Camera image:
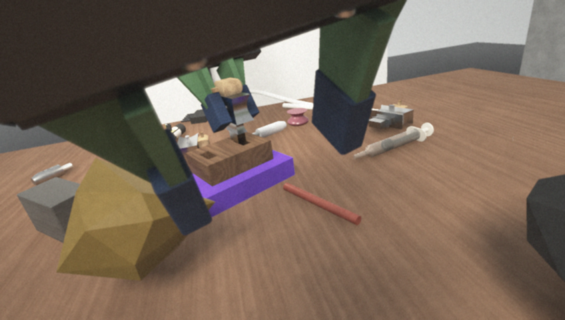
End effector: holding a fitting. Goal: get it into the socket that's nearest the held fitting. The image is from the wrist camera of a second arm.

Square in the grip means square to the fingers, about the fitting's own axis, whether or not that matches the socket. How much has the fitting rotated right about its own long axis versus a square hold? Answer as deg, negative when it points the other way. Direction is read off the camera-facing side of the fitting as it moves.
-4
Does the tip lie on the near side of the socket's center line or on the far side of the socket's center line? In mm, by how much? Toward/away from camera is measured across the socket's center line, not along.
Unclear from this view: probably between 4 mm to the near side and 7 mm to the far side. I'd look again from closer, or from another side.
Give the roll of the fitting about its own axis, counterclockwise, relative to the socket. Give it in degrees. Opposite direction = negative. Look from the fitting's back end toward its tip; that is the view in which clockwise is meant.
-4
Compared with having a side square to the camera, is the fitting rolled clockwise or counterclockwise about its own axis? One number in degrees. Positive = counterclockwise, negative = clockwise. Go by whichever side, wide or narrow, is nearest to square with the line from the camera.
24
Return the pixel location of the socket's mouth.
(242, 141)
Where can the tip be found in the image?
(238, 140)
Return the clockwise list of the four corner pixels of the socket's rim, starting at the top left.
(233, 141), (241, 138), (251, 142), (243, 145)
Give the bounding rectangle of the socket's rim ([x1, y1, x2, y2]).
[233, 138, 251, 145]
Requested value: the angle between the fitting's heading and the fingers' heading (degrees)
30
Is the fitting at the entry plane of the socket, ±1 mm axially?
yes
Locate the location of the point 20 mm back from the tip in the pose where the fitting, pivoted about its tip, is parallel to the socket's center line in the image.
(233, 116)
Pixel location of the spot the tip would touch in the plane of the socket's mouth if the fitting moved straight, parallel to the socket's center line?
(238, 140)
